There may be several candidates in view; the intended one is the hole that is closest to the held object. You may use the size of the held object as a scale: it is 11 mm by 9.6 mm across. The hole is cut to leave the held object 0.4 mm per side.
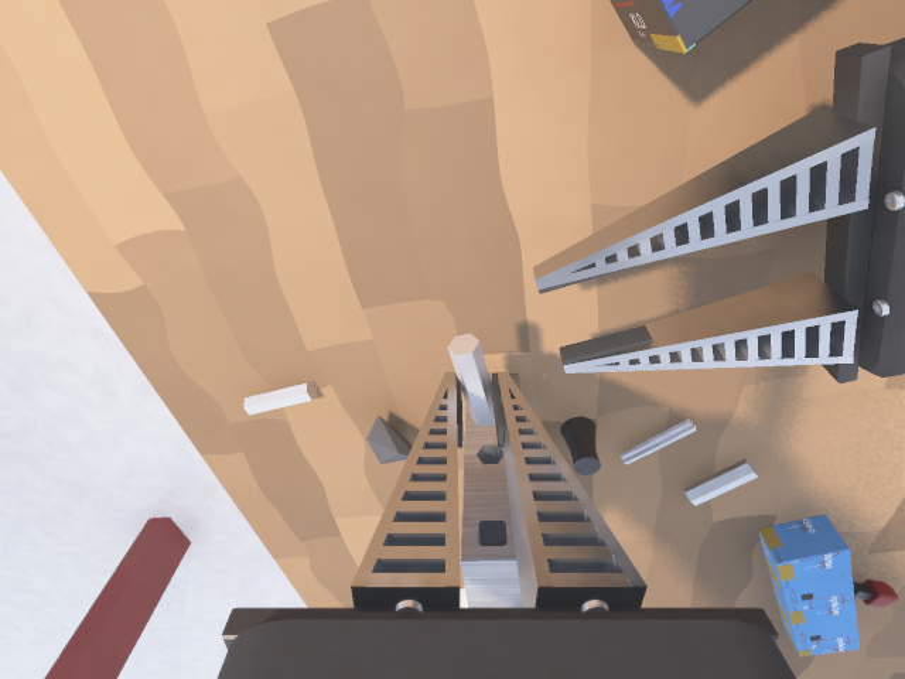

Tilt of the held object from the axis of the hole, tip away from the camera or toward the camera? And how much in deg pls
away, 7 deg
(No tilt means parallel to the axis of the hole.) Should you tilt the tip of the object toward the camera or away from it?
toward
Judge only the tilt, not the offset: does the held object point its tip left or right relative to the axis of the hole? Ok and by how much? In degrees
right, 8 deg
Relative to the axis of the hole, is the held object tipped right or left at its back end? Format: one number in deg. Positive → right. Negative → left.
-8
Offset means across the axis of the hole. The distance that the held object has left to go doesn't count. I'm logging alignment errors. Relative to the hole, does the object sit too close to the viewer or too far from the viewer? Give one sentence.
It sits too close to the viewer.
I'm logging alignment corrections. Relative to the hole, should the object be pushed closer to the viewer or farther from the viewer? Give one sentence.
It should be pushed farther from the viewer.
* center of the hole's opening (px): [490, 454]
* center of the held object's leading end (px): [485, 415]
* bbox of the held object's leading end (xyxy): [472, 405, 498, 426]
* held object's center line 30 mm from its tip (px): [469, 362]
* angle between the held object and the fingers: 77 deg
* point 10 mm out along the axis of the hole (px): [489, 437]
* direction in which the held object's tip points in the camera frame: [0.24, 0.73, 0.64]
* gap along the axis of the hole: 24.8 mm
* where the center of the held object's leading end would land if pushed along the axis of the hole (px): [489, 458]
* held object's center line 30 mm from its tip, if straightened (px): [480, 353]
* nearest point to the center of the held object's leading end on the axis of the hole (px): [486, 411]
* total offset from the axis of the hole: 2.5 mm
